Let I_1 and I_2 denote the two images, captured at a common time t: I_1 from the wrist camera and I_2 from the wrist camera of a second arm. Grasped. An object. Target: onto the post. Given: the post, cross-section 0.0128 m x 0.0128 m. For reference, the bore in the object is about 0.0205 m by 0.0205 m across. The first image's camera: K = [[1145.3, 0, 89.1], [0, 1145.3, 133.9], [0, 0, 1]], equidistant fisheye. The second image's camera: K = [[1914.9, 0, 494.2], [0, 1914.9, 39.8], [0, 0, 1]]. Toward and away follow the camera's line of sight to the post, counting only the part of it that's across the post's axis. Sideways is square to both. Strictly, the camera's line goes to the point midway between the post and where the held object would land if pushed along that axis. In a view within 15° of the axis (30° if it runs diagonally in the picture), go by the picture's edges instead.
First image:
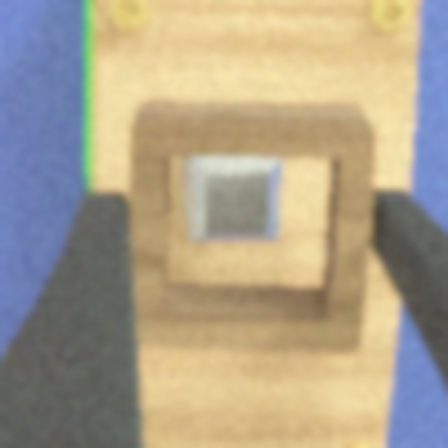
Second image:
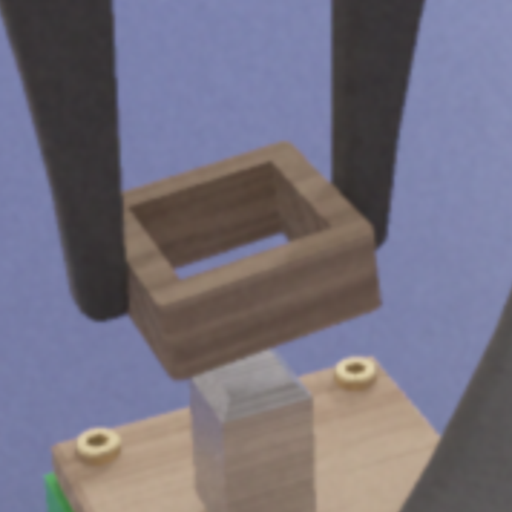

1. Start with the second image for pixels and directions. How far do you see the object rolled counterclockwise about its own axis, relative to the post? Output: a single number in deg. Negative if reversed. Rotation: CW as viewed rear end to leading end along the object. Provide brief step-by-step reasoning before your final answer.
Across its leading end, its midline runs from (135, 328) to (340, 257)
Matched to the post, that would run from (135, 328) to (340, 257)
So it's rolled about 0°
Final answer: 0
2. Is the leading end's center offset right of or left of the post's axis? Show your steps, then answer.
Leading end at (240, 292), post at (249, 372)
Gap along the axis ≈ 11.0 mm
Pushed straight on, it lands at (243, 362)
Its miss has a component of 6.0 px left
Scale that way ≈ 7.54 px/mm
Offset = 6.0 / 7.54 = 0.8 mm
Final answer: Left
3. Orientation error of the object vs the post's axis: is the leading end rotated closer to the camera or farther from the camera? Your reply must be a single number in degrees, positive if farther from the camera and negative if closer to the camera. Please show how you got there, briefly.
If it were straight, the object would be seen about 59° from end-on
It's seen about 57° from end-on
Its rear end leans 59 - 57 = 2° closer to the camera, so its leading end points farther from the camera
Final answer: 2
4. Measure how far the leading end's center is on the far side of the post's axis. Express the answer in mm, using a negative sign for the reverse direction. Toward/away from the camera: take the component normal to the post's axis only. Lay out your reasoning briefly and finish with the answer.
The second image: leading end at (240, 292), post at (249, 372)
The first image: leading end at (248, 210), post at (237, 204)
Let g be the gap along the axis, d the offset away from the second image's camera, and s the offset to the right in the second image
s ≈ -0.8 mm
In the second image it looks 10.5 mm out along the axis: 0.83 g + 0.56 d = 10.5
In the first image it looks 1.3 mm out along the axis: 0.32 g - 0.71 d + 0.63 s = 1.3
Solving: g = 11.0 mm, d = 2.4 mm
Final answer: 2.4
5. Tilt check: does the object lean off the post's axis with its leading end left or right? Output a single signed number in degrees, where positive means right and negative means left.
6
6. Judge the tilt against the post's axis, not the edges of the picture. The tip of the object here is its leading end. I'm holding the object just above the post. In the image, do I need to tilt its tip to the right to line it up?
No
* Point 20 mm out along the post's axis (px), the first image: (255, 253)
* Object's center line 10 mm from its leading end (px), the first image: (249, 235)
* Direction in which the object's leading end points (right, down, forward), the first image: [0.11, -0.24, 0.96]
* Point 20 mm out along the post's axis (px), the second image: (244, 242)
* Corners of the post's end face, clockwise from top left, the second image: (206, 364), (267, 347), (293, 380), (230, 398)
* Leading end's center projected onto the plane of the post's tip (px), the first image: (238, 186)
